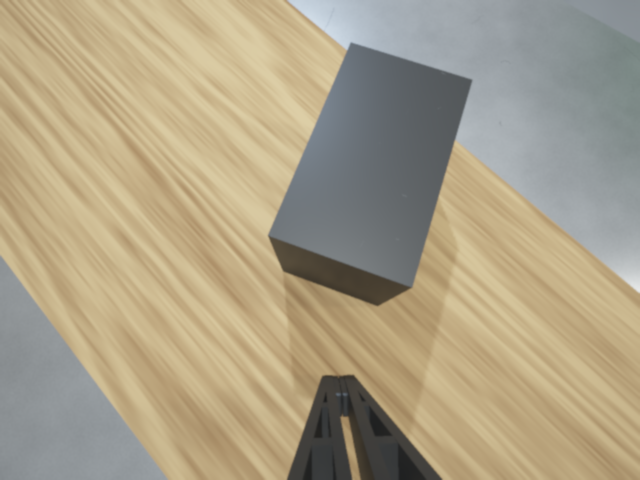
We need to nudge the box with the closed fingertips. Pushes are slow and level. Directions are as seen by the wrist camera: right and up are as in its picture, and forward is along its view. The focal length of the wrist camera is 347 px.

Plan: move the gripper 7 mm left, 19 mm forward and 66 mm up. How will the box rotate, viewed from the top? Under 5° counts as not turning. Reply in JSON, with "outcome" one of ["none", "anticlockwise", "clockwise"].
{"outcome": "clockwise"}

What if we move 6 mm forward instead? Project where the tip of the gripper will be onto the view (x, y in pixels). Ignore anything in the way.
[337, 377]

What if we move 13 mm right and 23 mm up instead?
[370, 327]
